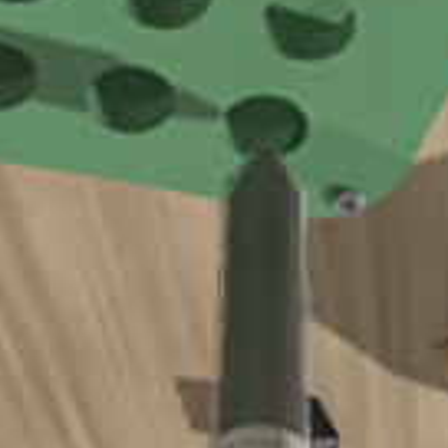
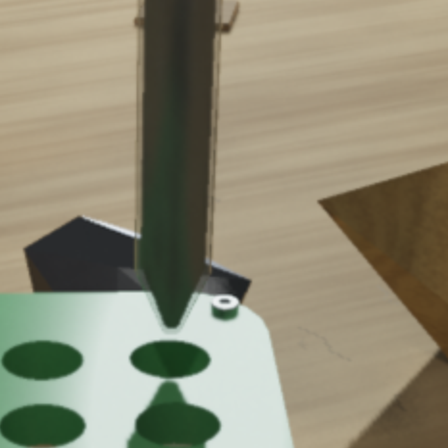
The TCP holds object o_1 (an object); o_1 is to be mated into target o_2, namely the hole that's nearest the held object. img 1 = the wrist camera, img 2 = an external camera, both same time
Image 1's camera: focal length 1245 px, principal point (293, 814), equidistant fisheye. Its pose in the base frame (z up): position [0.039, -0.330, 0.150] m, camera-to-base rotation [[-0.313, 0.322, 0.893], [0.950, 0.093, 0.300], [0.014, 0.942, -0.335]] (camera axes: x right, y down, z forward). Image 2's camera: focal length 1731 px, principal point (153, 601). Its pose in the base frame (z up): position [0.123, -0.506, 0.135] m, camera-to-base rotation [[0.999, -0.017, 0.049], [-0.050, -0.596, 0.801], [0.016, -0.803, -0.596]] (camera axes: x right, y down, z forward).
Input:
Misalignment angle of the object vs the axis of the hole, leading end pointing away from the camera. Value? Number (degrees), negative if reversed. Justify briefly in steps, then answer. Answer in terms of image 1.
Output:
If it were straight, the object would be seen about 40° from end-on
It's seen about 40° from end-on
Its tail end leans 40 - 40 = 0°
Answer: 0
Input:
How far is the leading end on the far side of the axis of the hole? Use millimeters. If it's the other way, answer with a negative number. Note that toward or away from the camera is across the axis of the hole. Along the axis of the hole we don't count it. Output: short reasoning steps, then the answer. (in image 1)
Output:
Image 1: leading end at (264, 149), hole at (264, 128)
Image 2: leading end at (171, 330), hole at (170, 358)
Let g be the gap along the axis, d the offset away from image 1's camera, and s the offset to the right in image 1
s ≈ 0.1 mm
In image 1 it looks 2.7 mm out along the axis: 0.63 g + 0.78 d = 2.7
In image 2 it looks 0.1 mm across the axis (right is positive): 0.93 d - 0.36 s = 0.1
Solving: g = 4.1 mm, d = 0.1 mm
Answer: +0.1
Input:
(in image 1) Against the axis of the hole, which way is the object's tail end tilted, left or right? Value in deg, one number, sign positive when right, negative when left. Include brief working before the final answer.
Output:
Leading end at (264, 149)
30 mm back along its center line: (261, 321)
If it were straight, that would be at (264, 321)
The difference has a component of 3.3 px left
At about 9.19 px/mm, that's 3.3 / 9.19 = 0.4 mm
Its tail end leans asin(0.4 / 30) = 1° that way, so its leading end points right
Answer: -1
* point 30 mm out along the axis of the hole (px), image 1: (264, 293)
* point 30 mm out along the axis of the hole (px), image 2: (175, 145)
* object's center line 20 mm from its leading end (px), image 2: (175, 189)
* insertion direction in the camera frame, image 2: [-0.02, 0.80, 0.60]
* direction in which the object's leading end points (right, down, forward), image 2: [-0.02, 0.80, 0.61]
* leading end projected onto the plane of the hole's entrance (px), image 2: (170, 358)
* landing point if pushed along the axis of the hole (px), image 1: (264, 128)
